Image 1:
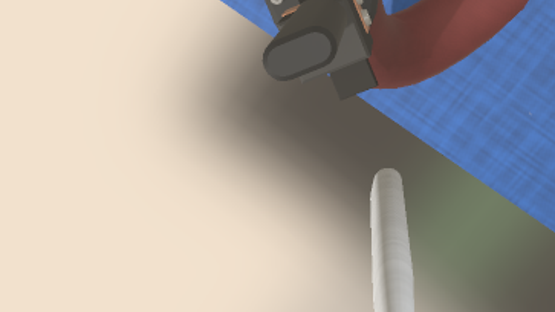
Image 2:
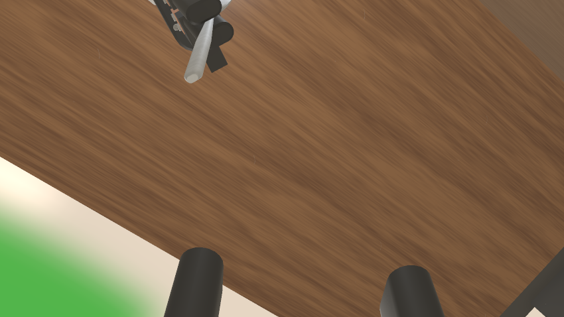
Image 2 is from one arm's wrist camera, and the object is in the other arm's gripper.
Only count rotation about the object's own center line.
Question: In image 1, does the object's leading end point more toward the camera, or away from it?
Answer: Away
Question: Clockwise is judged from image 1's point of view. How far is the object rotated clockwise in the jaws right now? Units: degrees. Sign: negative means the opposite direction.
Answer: 5
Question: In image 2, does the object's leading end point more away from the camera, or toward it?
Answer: Toward
